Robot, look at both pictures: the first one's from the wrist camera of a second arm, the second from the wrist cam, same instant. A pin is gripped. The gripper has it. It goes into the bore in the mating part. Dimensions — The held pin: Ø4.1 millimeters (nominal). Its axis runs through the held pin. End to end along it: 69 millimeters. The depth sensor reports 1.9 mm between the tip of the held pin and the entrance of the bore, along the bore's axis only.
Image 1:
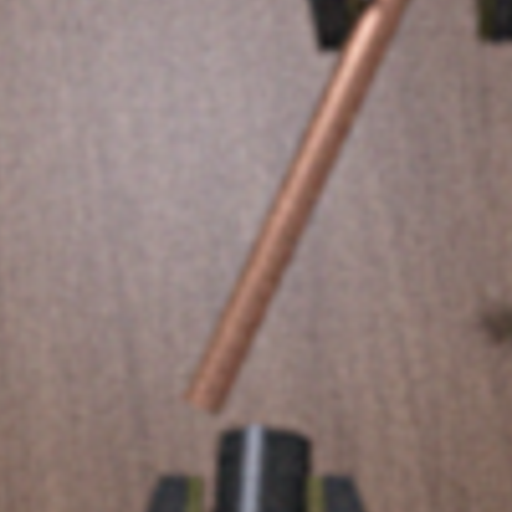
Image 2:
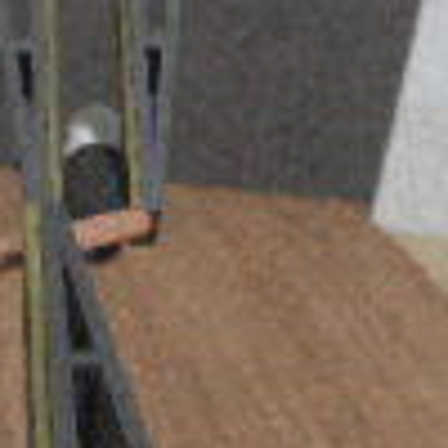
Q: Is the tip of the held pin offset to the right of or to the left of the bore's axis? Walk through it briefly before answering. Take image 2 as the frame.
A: Tip at (136, 220), bore at (90, 237)
Gap along the axis ≈ 1.9 mm
Pushed straight in, it lands at (136, 214)
Its miss has a component of 45.0 px to the right
Scale that way ≈ 6.78 px/mm
Offset = 45.0 / 6.78 = 6.6 mm
=> Right
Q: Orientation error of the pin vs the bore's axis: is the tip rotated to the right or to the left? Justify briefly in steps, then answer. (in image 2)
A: Tip at (136, 220)
30 mm back along its center line: (52, 243)
If it were straight, that would be at (137, 333)
The difference has a component of 86.5 px to the left
At about 7.87 px/mm, that's 86.5 / 7.87 = 11.0 mm
Its rear end leans asin(11.0 / 30) = 22° that way, so its tip points to the right
=> Right
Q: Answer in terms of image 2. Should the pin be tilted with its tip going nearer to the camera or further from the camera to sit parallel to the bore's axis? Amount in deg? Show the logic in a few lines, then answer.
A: Tip at (136, 220)
30 mm back along its center line: (52, 243)
If it were straight, that would be at (137, 333)
The difference has a component of 70.4 px nearer to the camera
At about 6.71 px/mm, that's 70.4 / 6.71 = 10.5 mm
Its rear end leans asin(10.5 / 30) = 20° that way, so its tip points further from the camera
=> 20° nearer
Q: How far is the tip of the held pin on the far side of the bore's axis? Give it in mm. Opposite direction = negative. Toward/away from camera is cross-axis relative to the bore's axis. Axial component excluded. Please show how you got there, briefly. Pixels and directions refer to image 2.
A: Image 2: tip at (136, 220), bore at (90, 237)
Image 1: tip at (200, 406), bore at (265, 440)
Let g be the gap along the axis, d the offset away from image 2's camera, and s the offset to the right in image 2
s ≈ 6.6 mm
In image 2 it looks -2.9 mm out along the axis: 0.49 g + 0.87 d - 0.03 s = -2.9
In image 1 it looks 3.0 mm out along the axis: 0.95 g - 0.3 d - 0.01 s = 3.0
Solving: g = 1.9 mm, d = -4.2 mm
=> -4.2
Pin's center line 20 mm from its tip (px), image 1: (283, 226)
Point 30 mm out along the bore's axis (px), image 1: (284, 179)
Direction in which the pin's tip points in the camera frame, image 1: [-0.42, 0.91, 0.08]
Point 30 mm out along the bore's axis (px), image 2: (85, 350)
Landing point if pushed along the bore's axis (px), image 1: (199, 424)
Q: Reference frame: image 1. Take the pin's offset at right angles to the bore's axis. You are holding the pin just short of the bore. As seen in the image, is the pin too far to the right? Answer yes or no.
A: No
